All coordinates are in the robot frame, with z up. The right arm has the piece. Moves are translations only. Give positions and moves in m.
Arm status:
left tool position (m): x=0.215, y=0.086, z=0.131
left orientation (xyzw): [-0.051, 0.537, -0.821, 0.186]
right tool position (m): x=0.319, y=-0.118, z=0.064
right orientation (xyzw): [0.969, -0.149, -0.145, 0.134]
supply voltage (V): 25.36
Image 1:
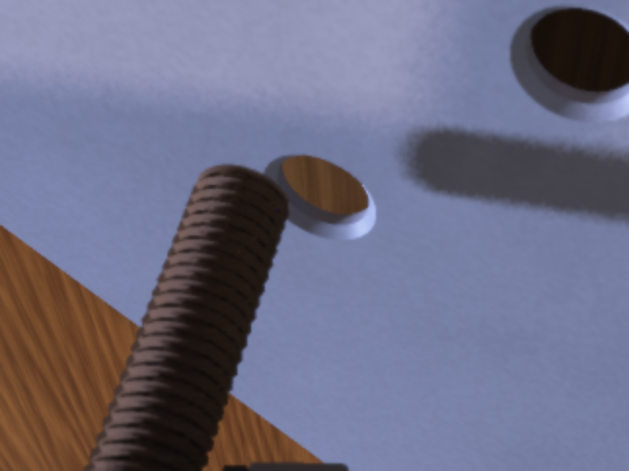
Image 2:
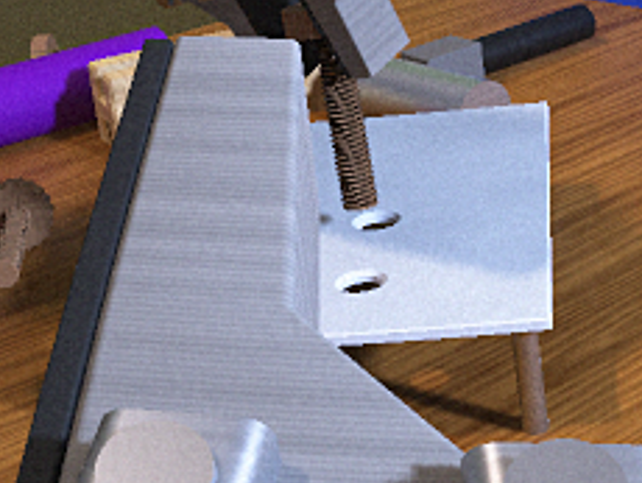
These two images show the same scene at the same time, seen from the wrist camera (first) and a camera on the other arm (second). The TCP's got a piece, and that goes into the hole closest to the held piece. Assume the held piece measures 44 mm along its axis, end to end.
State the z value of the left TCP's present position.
0.131

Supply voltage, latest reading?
25.36 V

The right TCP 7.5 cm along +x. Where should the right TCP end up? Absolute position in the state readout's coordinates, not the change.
x=0.394, y=-0.118, z=0.064
